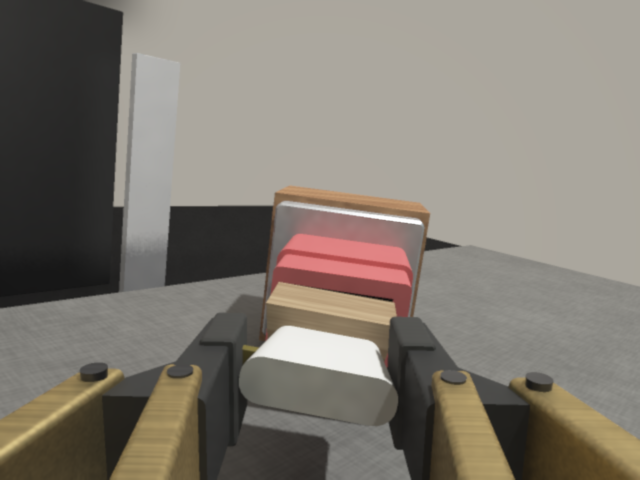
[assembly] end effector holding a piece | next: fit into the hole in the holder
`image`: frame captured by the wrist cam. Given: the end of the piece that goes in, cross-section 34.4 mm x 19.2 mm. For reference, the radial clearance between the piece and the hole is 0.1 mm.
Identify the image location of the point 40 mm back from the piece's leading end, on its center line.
(318, 384)
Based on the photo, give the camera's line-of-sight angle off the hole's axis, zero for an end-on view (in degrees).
19°
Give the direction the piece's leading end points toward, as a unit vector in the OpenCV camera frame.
[0.09, -0.19, 0.98]
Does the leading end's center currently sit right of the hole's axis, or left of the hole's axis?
Left
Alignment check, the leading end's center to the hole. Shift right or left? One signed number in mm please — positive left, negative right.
-1.6
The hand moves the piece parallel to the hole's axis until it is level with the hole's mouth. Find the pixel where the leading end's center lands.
(334, 306)
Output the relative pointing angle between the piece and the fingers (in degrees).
5°
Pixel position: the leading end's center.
(331, 321)
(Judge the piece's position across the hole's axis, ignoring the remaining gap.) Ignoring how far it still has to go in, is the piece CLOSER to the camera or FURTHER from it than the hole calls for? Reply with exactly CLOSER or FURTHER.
CLOSER
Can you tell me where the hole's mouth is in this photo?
(336, 319)
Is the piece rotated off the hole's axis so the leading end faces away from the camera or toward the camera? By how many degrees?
Toward, 1°
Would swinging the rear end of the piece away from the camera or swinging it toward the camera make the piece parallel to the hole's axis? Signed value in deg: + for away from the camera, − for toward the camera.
-1
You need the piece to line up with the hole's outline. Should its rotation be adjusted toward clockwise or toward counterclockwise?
It should be adjusted toward counterclockwise.
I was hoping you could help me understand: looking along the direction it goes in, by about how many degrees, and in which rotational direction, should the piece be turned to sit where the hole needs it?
2° counterclockwise
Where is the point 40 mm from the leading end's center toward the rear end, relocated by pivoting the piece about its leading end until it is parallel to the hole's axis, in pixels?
(319, 381)
